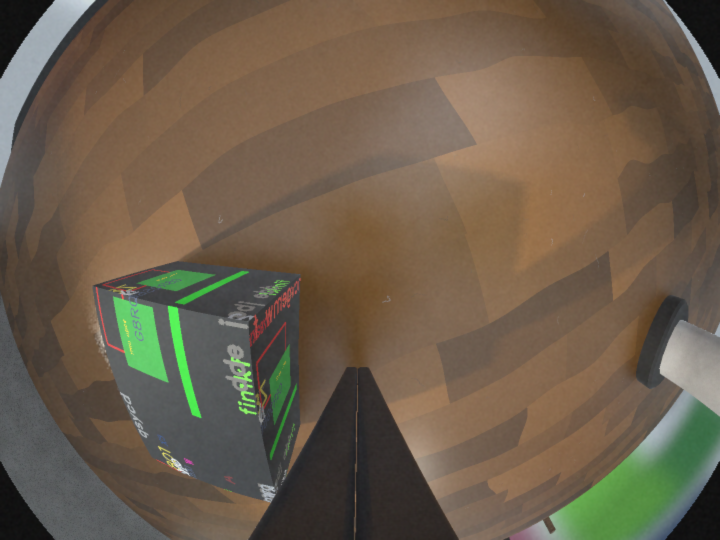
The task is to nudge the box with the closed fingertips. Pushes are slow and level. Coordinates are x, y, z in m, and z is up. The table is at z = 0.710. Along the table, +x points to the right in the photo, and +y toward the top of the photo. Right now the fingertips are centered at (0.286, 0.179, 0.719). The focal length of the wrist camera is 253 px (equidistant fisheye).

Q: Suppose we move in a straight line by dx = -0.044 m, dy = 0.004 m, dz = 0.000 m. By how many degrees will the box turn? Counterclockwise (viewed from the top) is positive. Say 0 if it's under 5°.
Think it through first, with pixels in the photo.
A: The push goes from (357, 380) to (256, 365).
In the photo, it goes mostly left.
The center of mass is at (210, 379). Projected to the push's height, it's at (227, 360).
The push's line passes through the center of mass.
Pushing left, through the center of mass, slides it with almost no turn.
Answer: 0

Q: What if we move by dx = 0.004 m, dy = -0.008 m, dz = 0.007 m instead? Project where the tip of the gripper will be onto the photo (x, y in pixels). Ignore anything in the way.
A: (368, 403)

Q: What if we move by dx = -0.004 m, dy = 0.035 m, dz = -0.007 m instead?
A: (347, 296)

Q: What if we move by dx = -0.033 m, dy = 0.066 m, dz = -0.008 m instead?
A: (274, 218)

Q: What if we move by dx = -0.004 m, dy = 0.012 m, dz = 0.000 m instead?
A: (346, 355)
